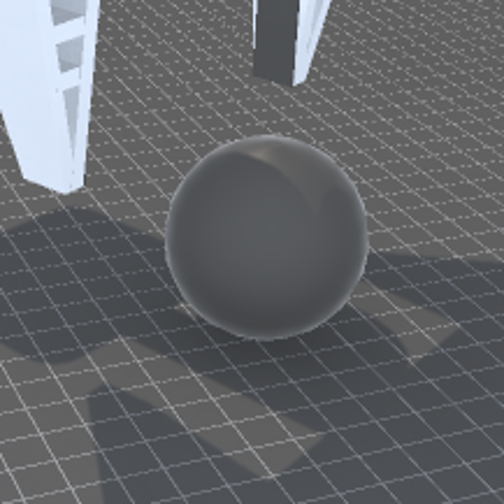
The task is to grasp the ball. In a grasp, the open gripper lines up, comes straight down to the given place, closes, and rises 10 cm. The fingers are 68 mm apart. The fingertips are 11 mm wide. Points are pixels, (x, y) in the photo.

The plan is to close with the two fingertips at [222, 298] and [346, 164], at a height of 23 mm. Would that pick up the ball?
Yes.
